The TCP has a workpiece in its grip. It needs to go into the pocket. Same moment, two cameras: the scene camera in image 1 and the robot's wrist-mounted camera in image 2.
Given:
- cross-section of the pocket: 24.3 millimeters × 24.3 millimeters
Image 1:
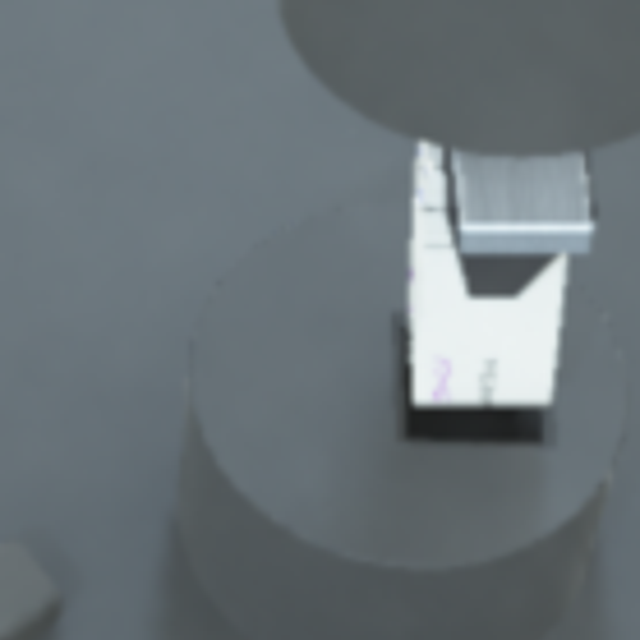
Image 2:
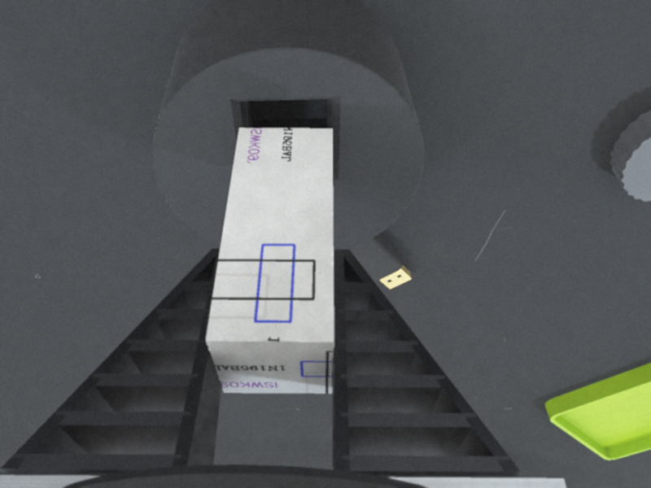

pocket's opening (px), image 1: [473, 378]
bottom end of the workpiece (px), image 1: [478, 350]
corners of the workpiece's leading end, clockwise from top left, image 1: [409, 299], [540, 298], [549, 402], [415, 403]
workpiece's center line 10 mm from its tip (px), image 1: [481, 313]
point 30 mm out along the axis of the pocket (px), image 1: [495, 276]
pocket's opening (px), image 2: [288, 142]
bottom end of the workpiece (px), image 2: [288, 162]
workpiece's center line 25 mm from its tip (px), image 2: [283, 235]
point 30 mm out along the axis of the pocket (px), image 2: [289, 219]
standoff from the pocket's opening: 8.5 mm
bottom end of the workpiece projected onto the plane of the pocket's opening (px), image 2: [288, 142]
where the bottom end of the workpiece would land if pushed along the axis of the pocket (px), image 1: [472, 378]
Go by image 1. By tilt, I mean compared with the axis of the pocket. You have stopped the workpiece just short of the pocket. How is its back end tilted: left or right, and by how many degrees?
Left, 4.5°
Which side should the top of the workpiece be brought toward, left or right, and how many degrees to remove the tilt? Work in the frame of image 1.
Right, 4.5°
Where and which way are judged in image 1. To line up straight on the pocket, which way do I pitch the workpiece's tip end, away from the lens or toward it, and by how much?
Away from the lens, 2.2°
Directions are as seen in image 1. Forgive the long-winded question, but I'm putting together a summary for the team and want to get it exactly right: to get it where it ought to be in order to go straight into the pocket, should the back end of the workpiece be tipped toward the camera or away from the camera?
Toward
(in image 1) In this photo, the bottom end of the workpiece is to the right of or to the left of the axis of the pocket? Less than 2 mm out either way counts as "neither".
neither
